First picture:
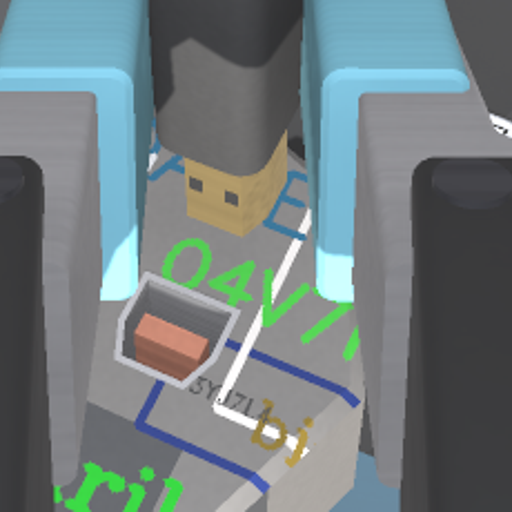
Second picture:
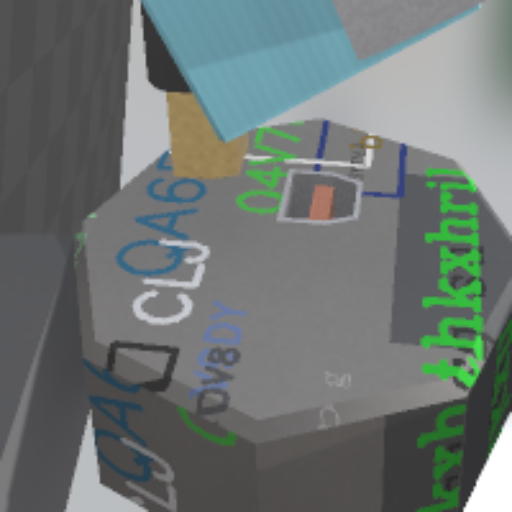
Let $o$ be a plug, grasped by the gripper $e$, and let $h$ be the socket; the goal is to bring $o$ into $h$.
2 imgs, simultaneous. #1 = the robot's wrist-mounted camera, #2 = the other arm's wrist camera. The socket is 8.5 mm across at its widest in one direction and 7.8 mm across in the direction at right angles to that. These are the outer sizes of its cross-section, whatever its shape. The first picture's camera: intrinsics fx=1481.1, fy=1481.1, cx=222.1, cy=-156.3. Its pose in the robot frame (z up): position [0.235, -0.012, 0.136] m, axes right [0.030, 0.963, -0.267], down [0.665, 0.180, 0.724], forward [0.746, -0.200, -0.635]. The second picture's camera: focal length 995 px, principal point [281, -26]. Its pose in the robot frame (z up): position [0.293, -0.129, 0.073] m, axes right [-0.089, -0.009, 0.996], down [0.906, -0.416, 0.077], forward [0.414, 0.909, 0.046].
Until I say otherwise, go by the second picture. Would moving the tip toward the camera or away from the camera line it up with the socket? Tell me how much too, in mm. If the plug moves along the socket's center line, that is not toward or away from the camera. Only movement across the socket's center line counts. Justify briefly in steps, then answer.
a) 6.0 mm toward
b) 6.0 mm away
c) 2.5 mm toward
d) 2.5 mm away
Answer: The second picture: tip at [213, 159], socket at [321, 197]
The first picture: tip at [231, 197], socket at [171, 331]
Let g be the gap along the axis, d the offset away from the second picture's camera, and s the offset to the right in the second picture
s ≈ -12.4 mm
In the second picture it looks 4.2 mm out along the axis: 0.8 g + 0.6 d + 0.04 s = 4.2
In the first picture it looks 6.2 mm across the axis (right is positive): 0.95 d - 0.31 s = 6.2
Solving: g = 4.0 mm, d = 2.5 mm
Final answer: c

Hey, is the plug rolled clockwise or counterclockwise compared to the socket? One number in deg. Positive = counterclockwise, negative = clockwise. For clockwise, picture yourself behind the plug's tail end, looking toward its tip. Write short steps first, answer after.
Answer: Across its tip, its midline runs from [182, 156] to [244, 161]
Matched to the socket, that would run from [182, 157] to [244, 161]
So it's rolled about 1° clockwise
Final answer: -1
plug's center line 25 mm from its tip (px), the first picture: [227, 18]
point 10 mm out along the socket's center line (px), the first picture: [168, 270]
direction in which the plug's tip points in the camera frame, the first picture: [0.02, 0.75, 0.66]
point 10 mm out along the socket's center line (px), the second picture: [321, 123]
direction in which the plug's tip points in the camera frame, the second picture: [0.02, 0.90, 0.43]
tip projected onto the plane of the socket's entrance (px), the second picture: [214, 187]
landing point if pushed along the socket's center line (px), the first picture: [231, 222]

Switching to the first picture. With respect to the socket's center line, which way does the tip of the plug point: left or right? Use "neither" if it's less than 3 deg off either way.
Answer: neither

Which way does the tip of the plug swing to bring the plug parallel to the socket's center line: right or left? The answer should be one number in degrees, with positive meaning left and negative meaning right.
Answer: 1

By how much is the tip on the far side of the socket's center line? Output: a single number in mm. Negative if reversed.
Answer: 11.3

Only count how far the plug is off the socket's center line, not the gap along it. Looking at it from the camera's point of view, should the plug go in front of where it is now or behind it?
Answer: front
